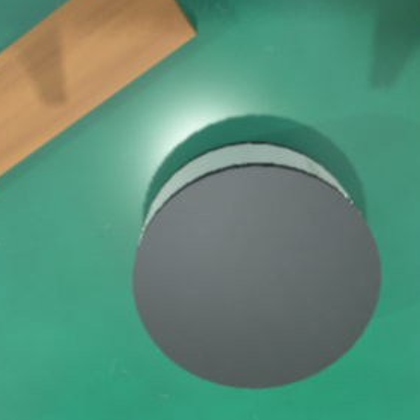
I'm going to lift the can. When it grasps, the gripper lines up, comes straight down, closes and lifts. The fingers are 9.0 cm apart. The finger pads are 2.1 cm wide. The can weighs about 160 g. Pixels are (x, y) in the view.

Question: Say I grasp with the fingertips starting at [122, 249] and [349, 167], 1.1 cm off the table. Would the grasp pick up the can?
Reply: Yes
